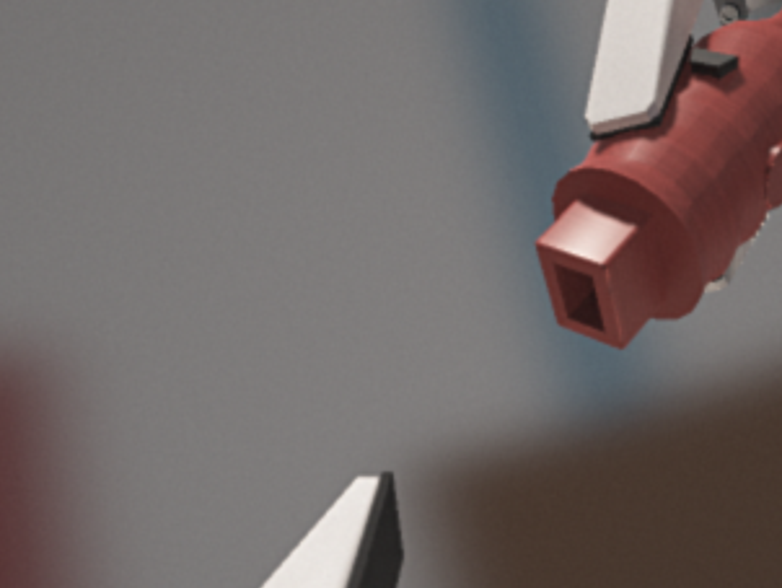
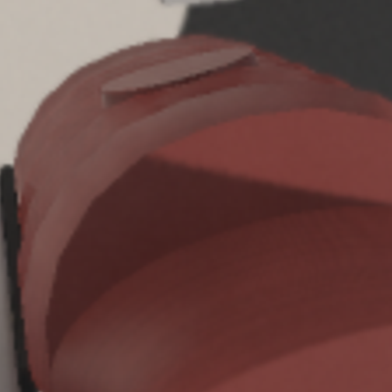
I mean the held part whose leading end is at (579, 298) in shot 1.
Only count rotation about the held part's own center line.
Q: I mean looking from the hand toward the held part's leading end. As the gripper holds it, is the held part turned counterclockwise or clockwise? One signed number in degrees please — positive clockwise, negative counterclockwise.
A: -13.9

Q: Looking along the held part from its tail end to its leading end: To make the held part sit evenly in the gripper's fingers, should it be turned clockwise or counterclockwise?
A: Clockwise

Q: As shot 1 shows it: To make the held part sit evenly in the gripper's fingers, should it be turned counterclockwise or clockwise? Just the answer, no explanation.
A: Counterclockwise

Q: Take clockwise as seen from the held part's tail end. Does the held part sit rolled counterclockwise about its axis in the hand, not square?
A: Yes
